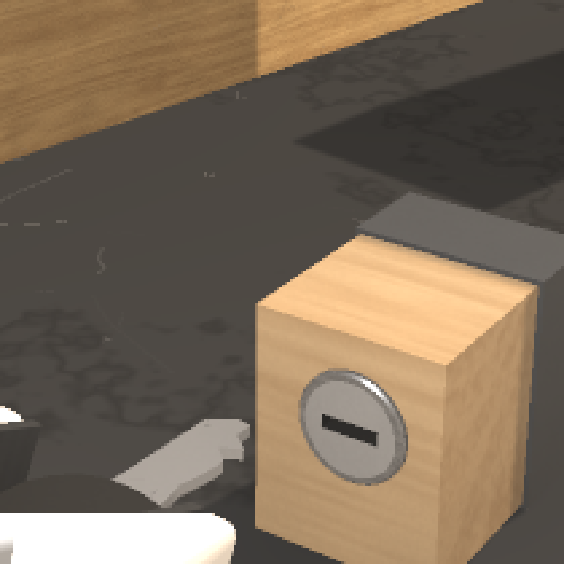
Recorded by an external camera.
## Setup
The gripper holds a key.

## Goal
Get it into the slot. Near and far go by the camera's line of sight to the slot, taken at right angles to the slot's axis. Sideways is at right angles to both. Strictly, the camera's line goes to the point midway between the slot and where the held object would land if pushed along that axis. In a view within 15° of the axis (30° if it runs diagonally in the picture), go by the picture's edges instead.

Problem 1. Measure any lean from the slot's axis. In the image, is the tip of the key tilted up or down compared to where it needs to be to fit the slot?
down

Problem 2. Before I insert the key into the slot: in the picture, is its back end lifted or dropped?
Lifted

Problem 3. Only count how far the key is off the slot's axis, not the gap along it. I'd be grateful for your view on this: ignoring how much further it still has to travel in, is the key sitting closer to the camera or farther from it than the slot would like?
farther

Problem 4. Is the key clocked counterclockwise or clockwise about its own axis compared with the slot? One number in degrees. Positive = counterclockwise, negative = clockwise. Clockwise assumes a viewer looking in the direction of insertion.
-2.9

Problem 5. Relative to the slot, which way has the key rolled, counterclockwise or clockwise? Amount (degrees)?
2.9 deg clockwise

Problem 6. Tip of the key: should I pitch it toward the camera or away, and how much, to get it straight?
Away, 2.1°

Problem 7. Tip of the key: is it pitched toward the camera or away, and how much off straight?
Toward, 2.1°
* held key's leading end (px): (242, 427)
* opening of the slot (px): (349, 430)
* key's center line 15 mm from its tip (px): (170, 476)
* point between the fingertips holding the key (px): (99, 520)
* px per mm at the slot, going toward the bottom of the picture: 7.3
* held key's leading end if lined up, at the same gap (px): (324, 451)
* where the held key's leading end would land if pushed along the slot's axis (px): (269, 407)
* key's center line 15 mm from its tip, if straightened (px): (175, 478)
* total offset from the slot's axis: 13 mm
